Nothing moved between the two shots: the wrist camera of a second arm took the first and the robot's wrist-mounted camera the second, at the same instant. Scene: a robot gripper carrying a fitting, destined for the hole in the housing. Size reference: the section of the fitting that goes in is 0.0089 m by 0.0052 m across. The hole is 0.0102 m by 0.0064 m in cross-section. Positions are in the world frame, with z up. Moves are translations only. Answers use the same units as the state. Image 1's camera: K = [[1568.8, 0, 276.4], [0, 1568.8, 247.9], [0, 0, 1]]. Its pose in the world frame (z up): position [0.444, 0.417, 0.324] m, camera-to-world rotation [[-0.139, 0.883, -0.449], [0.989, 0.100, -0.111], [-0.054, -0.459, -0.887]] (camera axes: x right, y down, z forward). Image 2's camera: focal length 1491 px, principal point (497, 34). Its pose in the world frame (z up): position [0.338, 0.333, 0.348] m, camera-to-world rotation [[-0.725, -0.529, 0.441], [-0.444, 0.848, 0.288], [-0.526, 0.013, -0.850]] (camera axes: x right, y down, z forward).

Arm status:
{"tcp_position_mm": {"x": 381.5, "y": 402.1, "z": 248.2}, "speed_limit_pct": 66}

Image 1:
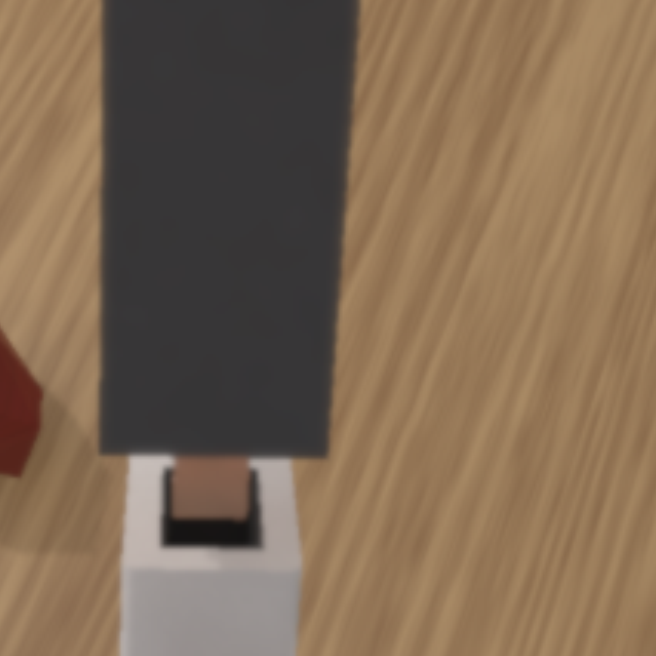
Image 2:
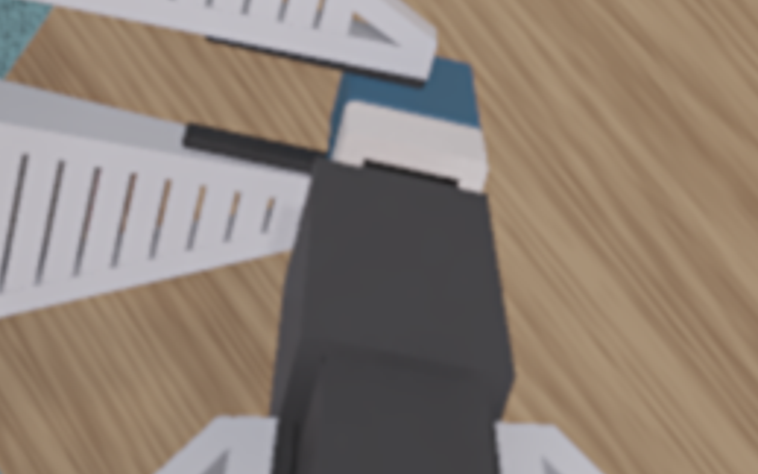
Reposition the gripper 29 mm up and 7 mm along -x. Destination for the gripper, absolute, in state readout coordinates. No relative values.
{"x": 374.5, "y": 402.1, "z": 277.2}
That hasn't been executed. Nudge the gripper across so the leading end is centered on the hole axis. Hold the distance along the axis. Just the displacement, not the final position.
{"x": -1.8, "y": -0.1, "z": -1.5}
